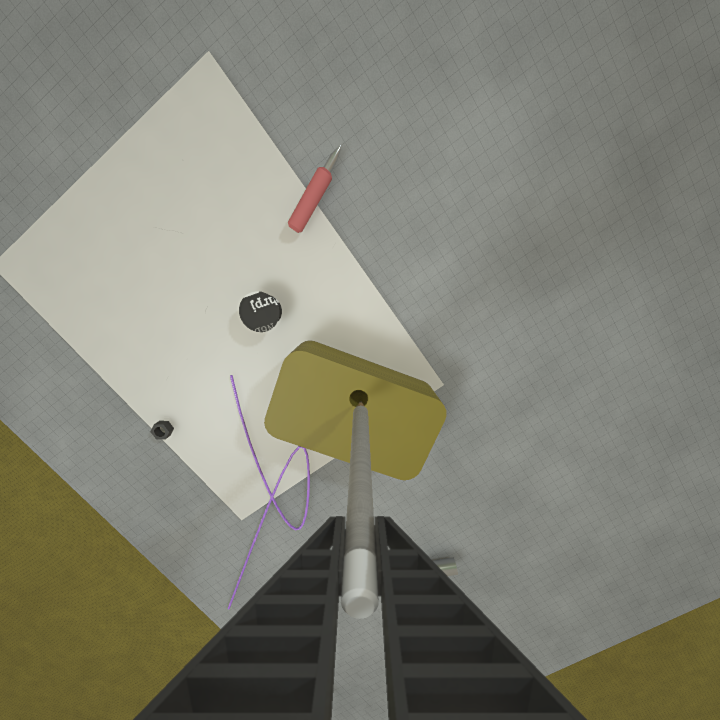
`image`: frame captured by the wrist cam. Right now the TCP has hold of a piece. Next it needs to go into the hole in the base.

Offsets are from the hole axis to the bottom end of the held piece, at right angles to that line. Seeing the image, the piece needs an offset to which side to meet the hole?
The left

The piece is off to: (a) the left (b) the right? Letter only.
b

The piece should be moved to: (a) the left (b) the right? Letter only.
a
